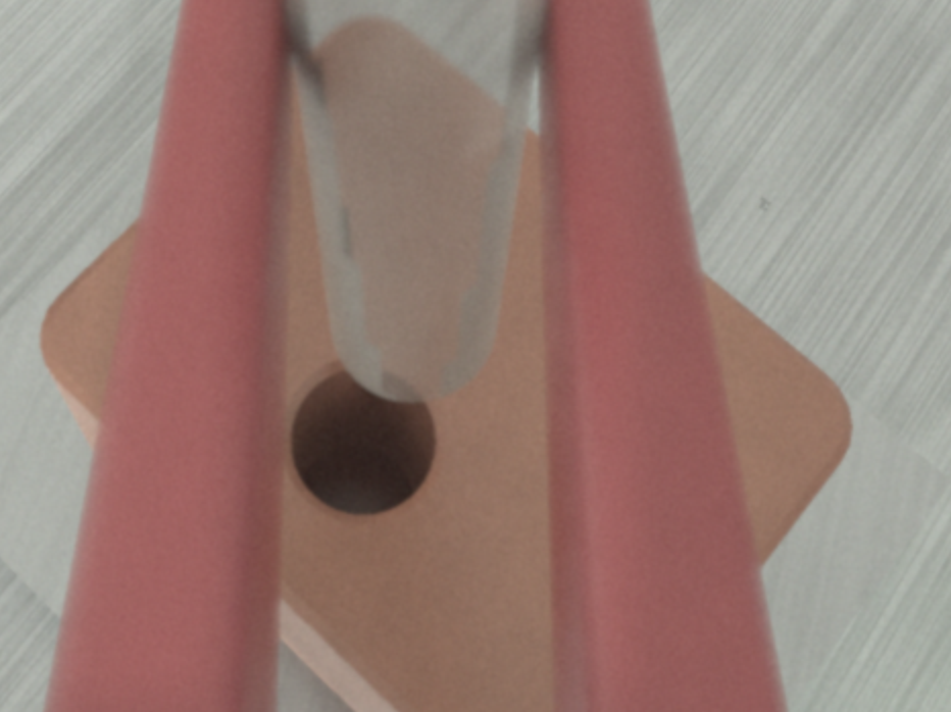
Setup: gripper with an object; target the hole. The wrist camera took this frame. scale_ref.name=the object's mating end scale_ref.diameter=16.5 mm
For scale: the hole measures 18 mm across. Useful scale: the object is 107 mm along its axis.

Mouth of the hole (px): (363, 438)
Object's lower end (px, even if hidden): (413, 323)
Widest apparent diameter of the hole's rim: 148 px
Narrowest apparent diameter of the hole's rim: 146 px
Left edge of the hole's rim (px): (290, 437)
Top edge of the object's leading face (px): (413, 253)
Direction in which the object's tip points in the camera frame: [0.00, 0.48, 0.88]
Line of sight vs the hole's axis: 12°
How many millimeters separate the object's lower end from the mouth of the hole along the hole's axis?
Can't tell exactly when looking along the axis: about 37 to 59 mm. A side view would settle it.
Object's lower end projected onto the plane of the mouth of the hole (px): (394, 420)
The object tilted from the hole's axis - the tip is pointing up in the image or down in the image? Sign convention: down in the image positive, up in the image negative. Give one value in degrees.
2
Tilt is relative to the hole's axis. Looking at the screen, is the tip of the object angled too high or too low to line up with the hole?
Too low
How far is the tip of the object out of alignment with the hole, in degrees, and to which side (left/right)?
3 degrees, right
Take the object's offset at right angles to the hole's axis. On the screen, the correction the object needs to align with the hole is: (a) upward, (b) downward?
(b) downward
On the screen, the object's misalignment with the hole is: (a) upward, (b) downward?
(a) upward
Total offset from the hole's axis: 4.3 mm
